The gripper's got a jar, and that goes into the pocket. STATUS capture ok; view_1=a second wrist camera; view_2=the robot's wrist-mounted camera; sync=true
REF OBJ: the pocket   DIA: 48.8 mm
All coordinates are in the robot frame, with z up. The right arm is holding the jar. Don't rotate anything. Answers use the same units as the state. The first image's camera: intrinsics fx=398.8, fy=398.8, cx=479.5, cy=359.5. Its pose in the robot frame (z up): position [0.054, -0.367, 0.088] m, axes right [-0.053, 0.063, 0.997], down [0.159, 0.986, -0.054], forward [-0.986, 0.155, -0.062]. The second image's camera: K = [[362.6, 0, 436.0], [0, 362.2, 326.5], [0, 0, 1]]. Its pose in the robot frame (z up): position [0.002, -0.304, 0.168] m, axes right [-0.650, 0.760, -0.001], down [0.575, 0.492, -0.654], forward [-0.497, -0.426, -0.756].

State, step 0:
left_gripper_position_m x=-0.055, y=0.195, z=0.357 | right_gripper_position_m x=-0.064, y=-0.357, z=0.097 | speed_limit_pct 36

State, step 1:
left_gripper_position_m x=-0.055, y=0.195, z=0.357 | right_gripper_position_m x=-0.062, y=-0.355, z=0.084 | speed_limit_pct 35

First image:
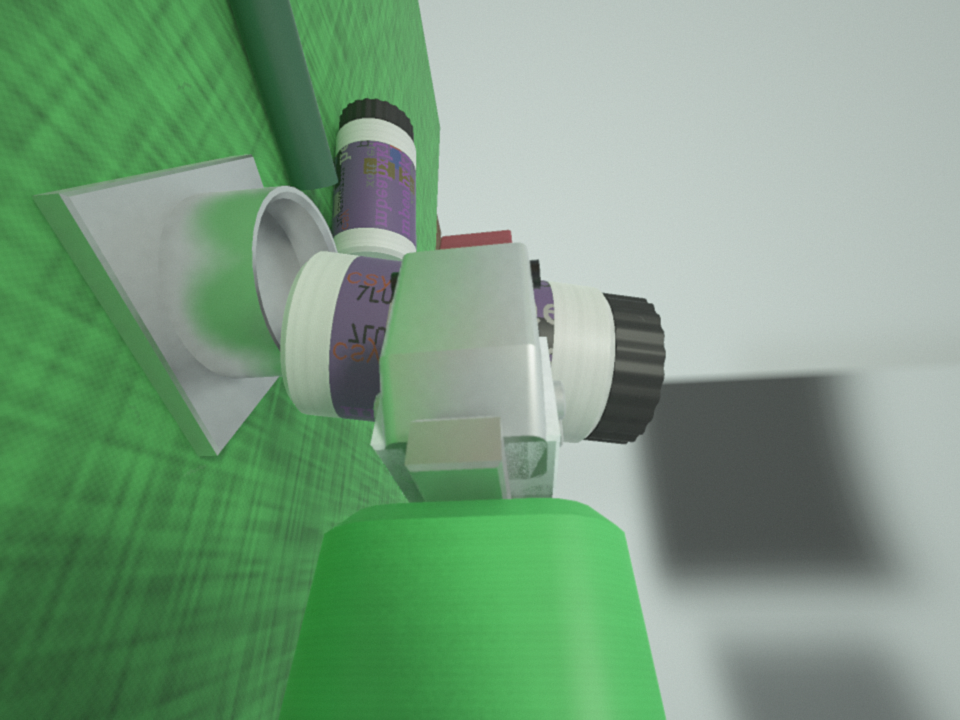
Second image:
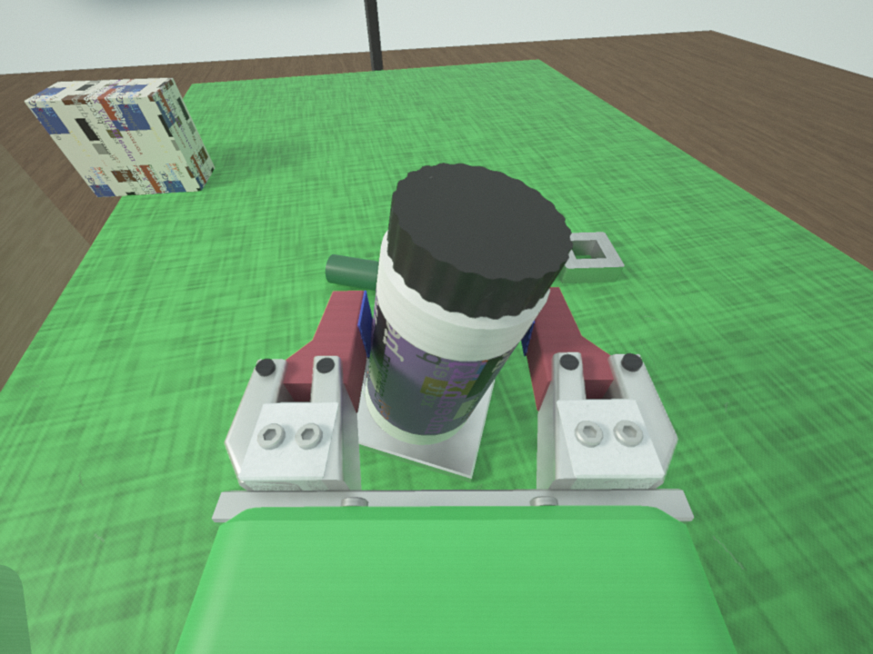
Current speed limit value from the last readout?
35%
